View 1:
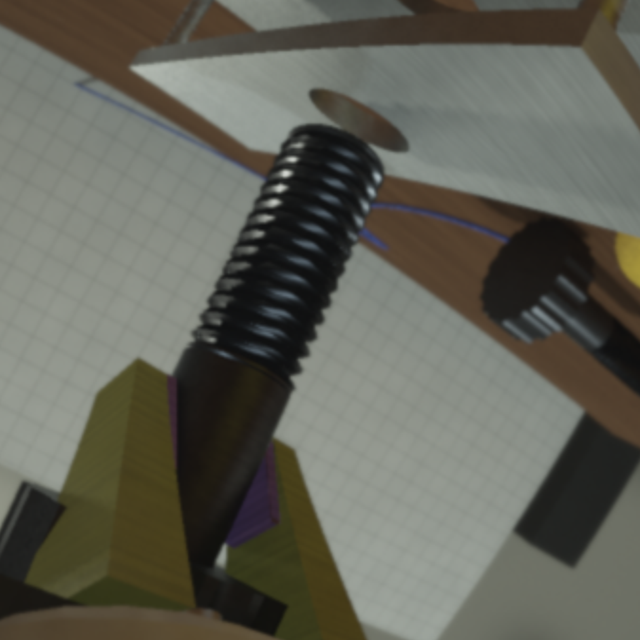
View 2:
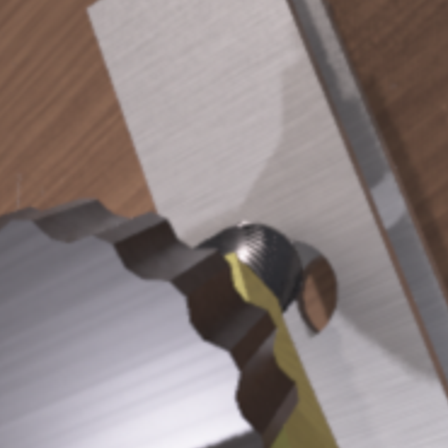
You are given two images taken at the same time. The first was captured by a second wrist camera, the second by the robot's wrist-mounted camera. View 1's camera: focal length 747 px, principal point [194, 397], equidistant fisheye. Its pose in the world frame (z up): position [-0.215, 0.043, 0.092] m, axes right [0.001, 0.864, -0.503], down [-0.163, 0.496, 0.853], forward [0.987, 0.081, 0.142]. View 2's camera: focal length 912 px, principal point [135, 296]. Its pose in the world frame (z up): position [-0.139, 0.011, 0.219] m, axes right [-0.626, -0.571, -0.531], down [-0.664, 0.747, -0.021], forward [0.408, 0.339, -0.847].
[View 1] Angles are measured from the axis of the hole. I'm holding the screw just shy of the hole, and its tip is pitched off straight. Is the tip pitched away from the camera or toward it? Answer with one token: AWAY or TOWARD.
AWAY
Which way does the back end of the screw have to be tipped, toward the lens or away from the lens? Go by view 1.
Away from the lens
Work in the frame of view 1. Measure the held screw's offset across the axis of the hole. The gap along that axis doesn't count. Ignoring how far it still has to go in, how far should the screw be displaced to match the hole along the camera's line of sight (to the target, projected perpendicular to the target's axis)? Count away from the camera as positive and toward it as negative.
-6 mm
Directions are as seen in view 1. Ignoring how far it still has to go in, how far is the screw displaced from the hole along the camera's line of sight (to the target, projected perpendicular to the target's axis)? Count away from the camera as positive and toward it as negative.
+6 mm
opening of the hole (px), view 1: [358, 121]
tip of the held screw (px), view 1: [336, 154]
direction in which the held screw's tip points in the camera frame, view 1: [0.42, -0.90, 0.15]
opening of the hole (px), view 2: [287, 292]
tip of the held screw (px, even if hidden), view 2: [253, 271]
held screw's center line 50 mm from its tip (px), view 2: [167, 342]
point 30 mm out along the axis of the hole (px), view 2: [217, 287]
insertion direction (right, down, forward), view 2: [0.53, 0.02, 0.85]
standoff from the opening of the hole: 0.006 m
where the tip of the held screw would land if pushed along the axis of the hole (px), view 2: [266, 272]
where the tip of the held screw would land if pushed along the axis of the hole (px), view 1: [352, 127]
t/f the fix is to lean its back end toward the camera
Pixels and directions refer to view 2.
false
